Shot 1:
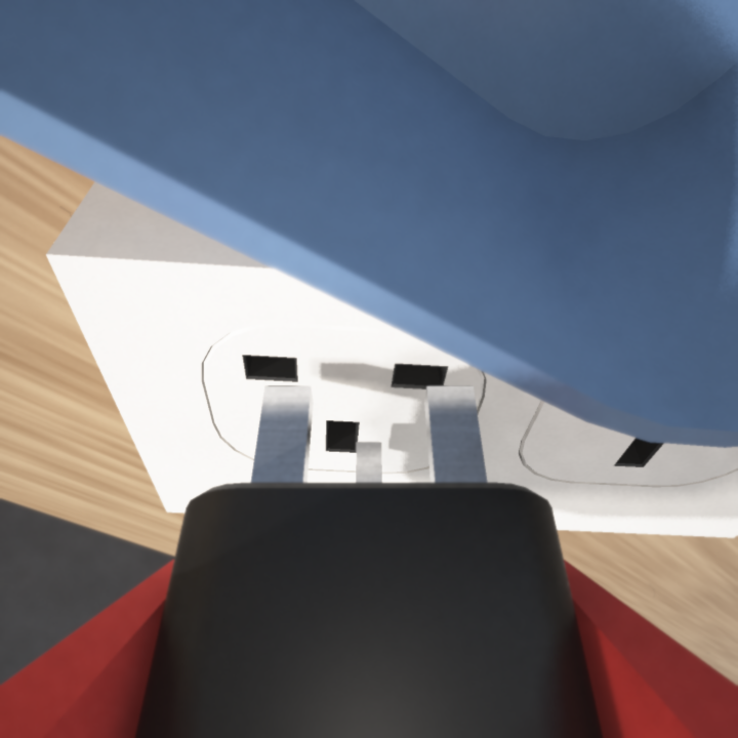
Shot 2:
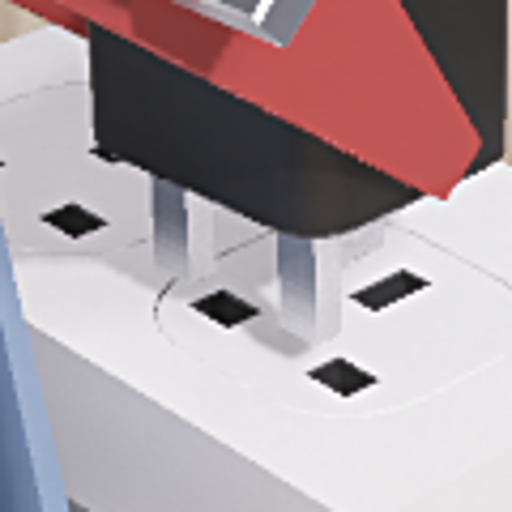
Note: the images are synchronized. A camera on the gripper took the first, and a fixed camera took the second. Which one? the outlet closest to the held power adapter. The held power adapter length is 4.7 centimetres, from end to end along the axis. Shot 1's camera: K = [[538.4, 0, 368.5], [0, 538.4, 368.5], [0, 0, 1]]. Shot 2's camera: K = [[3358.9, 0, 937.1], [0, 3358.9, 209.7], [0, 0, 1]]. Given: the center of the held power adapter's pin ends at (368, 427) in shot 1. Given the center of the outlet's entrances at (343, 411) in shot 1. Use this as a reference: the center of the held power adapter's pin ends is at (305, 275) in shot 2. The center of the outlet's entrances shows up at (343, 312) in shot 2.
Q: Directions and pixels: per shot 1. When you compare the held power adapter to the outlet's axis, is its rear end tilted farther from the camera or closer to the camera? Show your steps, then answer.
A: Tip at (368, 427)
30 mm back along its center line: (368, 644)
If it were straight, that would be at (364, 640)
The difference has a component of 3.9 px farther from the camera
At about 2.37 px/mm, that's 3.9 / 2.37 = 1.6 mm
Its rear end leans asin(1.6 / 30) = 3° that way, so its tip points closer to the camera
Final answer: farther
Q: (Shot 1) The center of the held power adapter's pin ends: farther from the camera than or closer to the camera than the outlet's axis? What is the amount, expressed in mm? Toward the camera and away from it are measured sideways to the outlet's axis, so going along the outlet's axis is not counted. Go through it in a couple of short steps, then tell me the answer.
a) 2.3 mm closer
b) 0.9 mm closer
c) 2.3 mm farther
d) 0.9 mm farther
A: Shot 1: tip at (368, 427), outlet at (343, 411)
Shot 2: tip at (305, 275), outlet at (343, 312)
Let g be the gap along the axis, d the offset away from shot 1's camera, and s the offset to the right in shot 1
s ≈ 4.1 mm
In shot 1 it looks 2.3 mm out along the axis: 0.8 g + 0.6 d - 0.02 s = 2.3
In shot 2 it looks -4.4 mm across the axis (right is positive): 0.76 d - 0.64 s = -4.4
Solving: g = 4.7 mm, d = -2.3 mm
Final answer: a
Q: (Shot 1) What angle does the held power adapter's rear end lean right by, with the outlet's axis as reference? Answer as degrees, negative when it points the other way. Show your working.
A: Tip at (368, 427)
30 mm back along its center line: (368, 644)
If it were straight, that would be at (364, 640)
The difference has a component of 4.7 px right
At about 8.51 px/mm, that's 4.7 / 8.51 = 0.6 mm
Its rear end leans asin(0.6 / 30) = 1° that way, so its tip points left
Final answer: 1
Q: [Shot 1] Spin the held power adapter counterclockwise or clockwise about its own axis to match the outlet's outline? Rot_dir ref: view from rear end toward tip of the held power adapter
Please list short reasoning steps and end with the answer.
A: Across its tip, its midline runs from (276, 427) to (461, 427)
Matched to the outlet, that would run from (275, 424) to (460, 431)
So it's rolled about 4° counterclockwise
Final answer: clockwise
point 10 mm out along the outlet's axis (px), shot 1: (340, 465)
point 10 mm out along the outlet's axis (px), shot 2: (339, 243)
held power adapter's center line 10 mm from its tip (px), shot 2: (303, 203)
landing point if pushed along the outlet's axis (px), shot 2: (307, 307)
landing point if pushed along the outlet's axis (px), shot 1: (369, 403)
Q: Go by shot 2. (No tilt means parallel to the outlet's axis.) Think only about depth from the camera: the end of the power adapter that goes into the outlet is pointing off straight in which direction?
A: Toward the camera
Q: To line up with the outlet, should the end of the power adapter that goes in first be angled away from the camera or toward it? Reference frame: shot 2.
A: away
